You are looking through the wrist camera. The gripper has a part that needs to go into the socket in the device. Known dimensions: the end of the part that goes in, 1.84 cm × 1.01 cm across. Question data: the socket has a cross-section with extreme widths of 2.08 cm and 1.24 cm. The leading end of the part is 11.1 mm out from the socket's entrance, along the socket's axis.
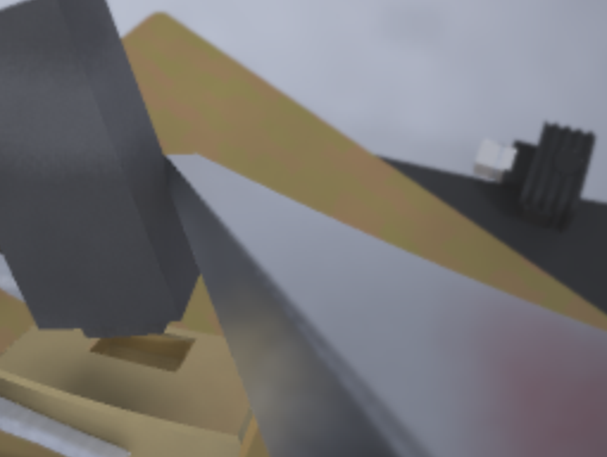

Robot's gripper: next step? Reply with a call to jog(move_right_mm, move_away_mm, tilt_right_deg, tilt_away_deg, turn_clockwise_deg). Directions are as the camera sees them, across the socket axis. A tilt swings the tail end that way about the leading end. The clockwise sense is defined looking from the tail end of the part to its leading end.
jog(2.2, 6.2, 20, 0, 4)
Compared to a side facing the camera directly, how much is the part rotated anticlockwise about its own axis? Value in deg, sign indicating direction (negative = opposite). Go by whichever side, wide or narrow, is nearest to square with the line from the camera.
-32
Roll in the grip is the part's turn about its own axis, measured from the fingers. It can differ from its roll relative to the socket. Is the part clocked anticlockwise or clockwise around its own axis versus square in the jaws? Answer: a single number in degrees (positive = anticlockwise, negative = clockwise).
-26
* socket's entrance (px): (141, 345)
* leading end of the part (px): (132, 323)
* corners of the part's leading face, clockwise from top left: (104, 313), (175, 306), (163, 333), (88, 338)
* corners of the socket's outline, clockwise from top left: (111, 322), (192, 340), (175, 370), (88, 349)
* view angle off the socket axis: 53 degrees
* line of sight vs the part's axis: 57 degrees
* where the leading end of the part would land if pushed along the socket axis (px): (131, 361)
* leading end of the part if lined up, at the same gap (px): (143, 307)
